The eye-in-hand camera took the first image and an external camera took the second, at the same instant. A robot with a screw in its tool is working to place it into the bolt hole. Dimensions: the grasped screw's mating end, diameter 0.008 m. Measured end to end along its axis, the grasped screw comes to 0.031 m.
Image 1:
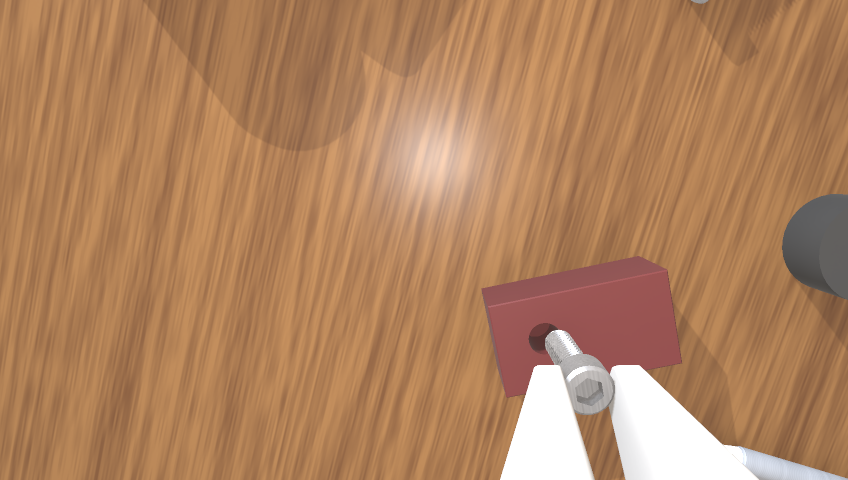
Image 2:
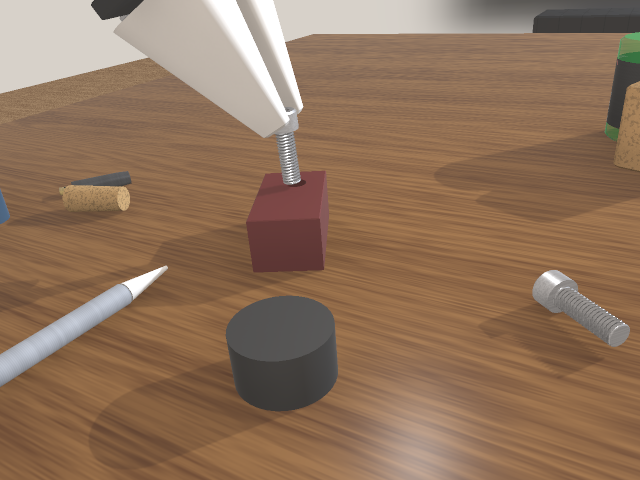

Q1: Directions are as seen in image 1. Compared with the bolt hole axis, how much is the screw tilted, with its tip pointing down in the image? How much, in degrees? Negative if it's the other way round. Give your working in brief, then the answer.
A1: Tip at [558, 342]
30 mm back along its center line: [588, 390]
If it were straight, that would be at [586, 384]
The difference has a component of 6.1 px down in the image
At about 4.09 px/mm, that's 6.1 / 4.09 = 1.5 mm
Its back end leans asin(1.5 / 30) = 3° that way, so its tip points up in the image
=> -3
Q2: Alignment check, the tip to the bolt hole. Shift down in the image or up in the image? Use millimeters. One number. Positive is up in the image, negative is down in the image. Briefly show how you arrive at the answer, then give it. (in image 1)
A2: Tip at [558, 342], bolt hole at [544, 338]
Gap along the axis ≈ 2.0 mm
Pushed straight in, it lands at [556, 339]
Its miss has a component of 1.1 px down in the image
Scale that way ≈ 3.33 px/mm
Offset = 1.1 / 3.33 = 0.3 mm
=> 0.3
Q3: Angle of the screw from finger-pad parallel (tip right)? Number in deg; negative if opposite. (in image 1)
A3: 0
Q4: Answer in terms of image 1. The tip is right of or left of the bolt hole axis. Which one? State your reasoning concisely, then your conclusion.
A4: Tip at [558, 342], bolt hole at [544, 338]
Gap along the axis ≈ 2.0 mm
Pushed straight in, it lands at [556, 339]
Its miss has a component of 11.6 px right
Scale that way ≈ 3.47 px/mm
Offset = 11.6 / 3.47 = 3.3 mm
=> right
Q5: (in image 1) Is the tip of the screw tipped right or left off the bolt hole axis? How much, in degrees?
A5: 1° left
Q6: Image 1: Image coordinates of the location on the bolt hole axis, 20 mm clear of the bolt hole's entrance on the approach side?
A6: [560, 363]
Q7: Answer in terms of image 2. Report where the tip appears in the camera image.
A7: [292, 181]
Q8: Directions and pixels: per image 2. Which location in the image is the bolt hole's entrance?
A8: [295, 183]
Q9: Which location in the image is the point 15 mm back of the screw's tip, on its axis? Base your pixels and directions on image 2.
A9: [286, 148]
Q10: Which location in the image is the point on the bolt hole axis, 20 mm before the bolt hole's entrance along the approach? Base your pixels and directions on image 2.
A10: [291, 138]
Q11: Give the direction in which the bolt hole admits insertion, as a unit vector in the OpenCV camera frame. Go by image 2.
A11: [0.07, 0.89, 0.46]
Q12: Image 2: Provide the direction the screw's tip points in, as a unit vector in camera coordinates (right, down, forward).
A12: [0.12, 0.88, 0.46]
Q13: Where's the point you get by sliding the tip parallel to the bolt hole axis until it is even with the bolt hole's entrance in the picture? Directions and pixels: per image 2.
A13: [292, 185]
